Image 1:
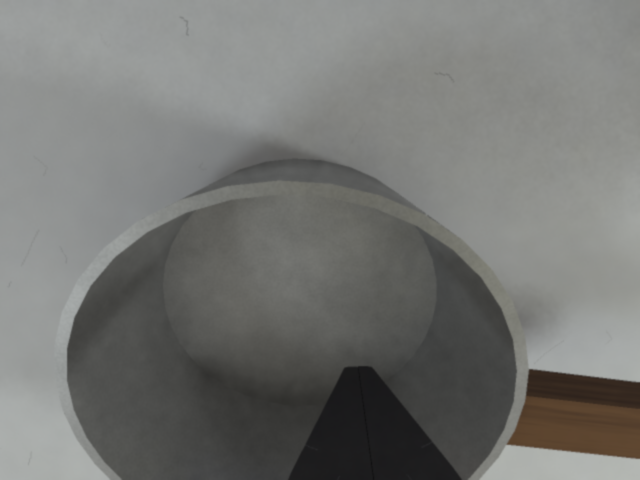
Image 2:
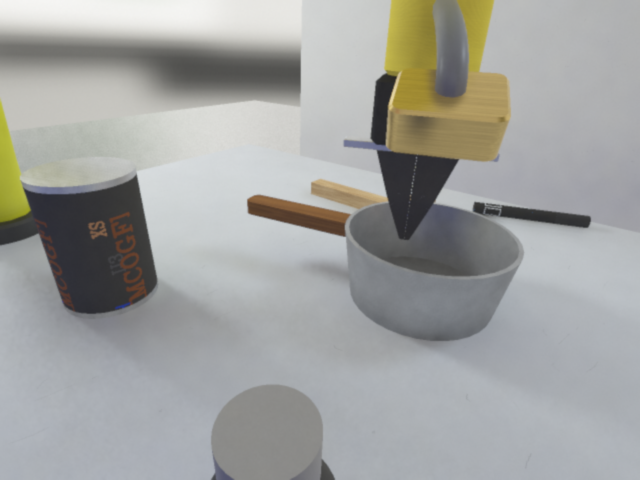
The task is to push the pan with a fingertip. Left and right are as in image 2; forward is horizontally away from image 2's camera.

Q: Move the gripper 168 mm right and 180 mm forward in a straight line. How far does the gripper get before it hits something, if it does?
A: About 79 mm
